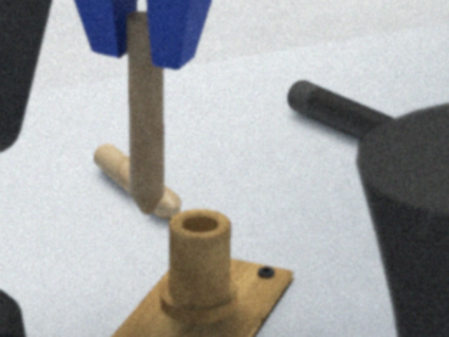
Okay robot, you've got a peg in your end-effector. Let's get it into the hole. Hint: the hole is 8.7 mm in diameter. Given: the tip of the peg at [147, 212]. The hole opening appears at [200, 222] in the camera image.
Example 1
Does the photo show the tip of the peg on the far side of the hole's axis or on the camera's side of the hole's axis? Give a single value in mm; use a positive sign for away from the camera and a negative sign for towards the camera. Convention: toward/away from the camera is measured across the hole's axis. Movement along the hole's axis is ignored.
3

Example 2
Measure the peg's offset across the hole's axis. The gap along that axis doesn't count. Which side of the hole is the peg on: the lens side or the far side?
the far side

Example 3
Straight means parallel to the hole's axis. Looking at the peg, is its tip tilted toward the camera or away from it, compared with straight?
toward

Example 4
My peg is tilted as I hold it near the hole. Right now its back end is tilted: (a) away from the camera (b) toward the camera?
a

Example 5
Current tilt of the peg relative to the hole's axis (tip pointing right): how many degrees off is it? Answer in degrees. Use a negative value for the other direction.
0
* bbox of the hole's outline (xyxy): [181, 213, 218, 231]
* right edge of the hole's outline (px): [218, 222]
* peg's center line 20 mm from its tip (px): [146, 134]
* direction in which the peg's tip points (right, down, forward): [-0.08, 0.92, 0.40]
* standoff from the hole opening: 1 mm
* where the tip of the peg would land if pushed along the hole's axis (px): [147, 216]
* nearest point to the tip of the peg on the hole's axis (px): [200, 217]
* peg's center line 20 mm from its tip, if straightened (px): [146, 135]
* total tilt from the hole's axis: 2°
